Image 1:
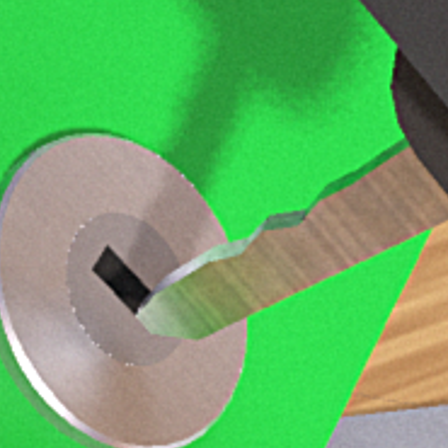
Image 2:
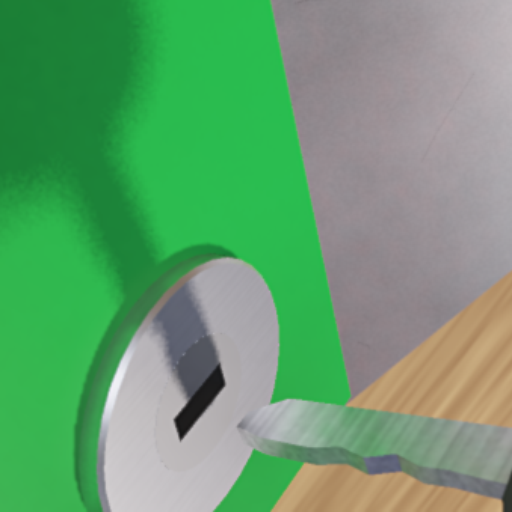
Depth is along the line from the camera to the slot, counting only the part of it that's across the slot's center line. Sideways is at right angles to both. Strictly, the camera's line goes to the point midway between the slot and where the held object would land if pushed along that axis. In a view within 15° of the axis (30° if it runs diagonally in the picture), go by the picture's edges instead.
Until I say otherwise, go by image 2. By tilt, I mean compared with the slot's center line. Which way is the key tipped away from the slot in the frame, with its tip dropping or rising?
dropping

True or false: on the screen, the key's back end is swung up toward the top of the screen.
True

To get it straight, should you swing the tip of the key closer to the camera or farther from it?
closer

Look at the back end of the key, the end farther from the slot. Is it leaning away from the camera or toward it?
Toward it

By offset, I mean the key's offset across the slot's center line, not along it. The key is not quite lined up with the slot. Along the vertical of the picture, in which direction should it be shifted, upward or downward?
Upward

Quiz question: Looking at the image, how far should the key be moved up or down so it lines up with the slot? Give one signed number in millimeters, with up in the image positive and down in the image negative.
+1.1 mm

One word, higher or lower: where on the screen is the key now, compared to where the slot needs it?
lower

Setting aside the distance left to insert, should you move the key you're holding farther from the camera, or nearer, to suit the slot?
Nearer
